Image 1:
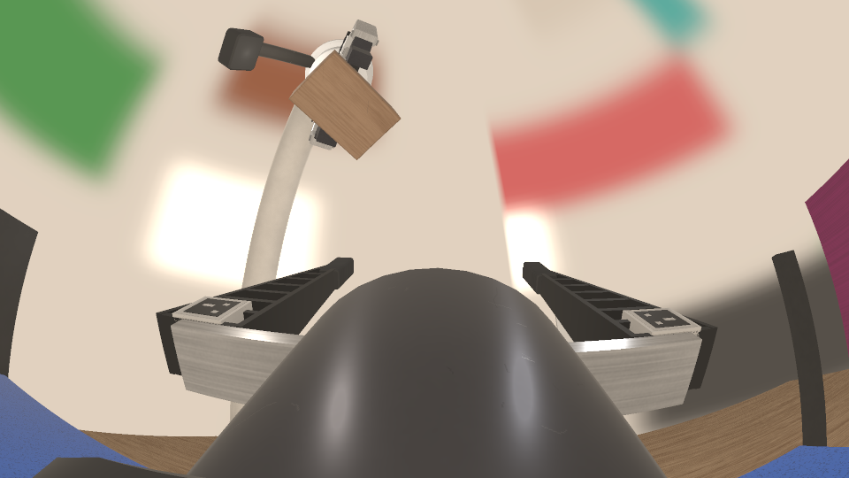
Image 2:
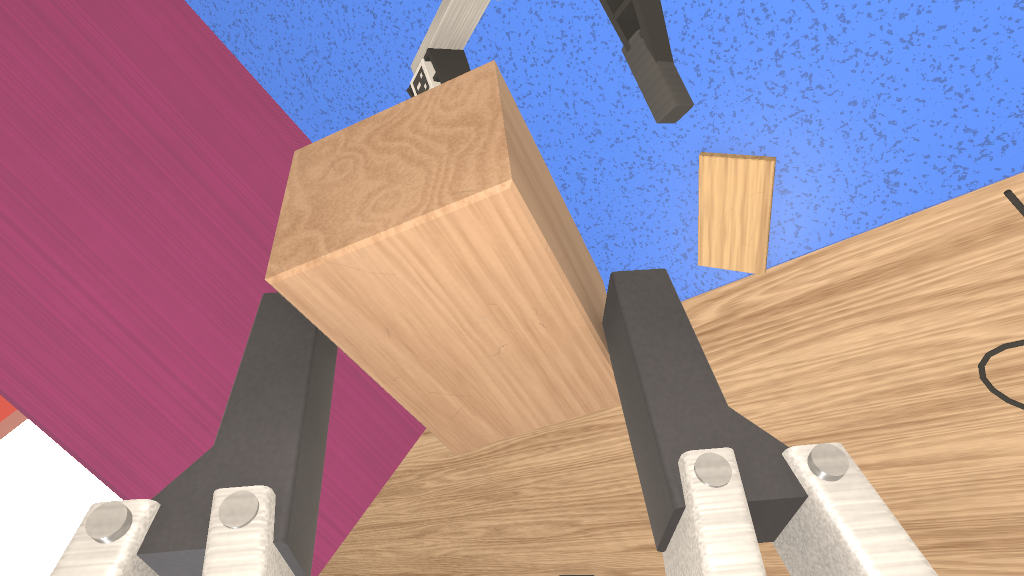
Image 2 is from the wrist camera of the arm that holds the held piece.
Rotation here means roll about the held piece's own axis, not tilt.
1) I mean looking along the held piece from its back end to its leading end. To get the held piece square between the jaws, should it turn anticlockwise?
no
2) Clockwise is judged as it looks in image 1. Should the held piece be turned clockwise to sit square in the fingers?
no
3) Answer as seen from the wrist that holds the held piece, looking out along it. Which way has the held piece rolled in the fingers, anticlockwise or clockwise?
anticlockwise
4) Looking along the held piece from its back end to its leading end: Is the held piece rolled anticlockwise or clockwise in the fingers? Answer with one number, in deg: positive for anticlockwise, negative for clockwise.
+24
